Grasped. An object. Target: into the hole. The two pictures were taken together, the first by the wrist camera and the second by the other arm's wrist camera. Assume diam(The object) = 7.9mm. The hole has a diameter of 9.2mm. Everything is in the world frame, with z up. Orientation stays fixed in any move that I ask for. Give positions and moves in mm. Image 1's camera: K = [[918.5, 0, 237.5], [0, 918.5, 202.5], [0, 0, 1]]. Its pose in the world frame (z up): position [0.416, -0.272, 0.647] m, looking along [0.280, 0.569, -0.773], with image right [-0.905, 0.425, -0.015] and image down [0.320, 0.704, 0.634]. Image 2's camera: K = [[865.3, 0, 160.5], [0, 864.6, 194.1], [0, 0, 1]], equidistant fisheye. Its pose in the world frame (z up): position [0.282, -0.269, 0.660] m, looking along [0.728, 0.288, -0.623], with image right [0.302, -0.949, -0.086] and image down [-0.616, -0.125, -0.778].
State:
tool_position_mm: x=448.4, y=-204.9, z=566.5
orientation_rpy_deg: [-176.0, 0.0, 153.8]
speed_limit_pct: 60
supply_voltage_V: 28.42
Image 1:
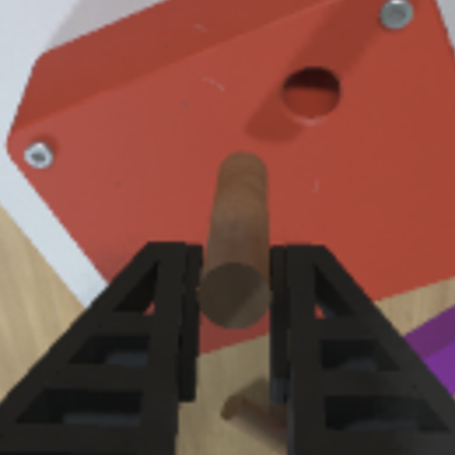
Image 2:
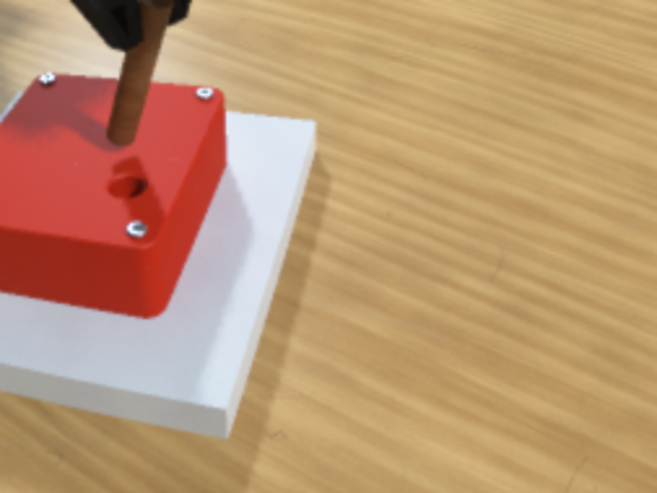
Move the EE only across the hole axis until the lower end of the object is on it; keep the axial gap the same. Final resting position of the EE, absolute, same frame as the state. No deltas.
x=433.7, y=-211.2, z=566.5

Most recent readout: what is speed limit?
60%
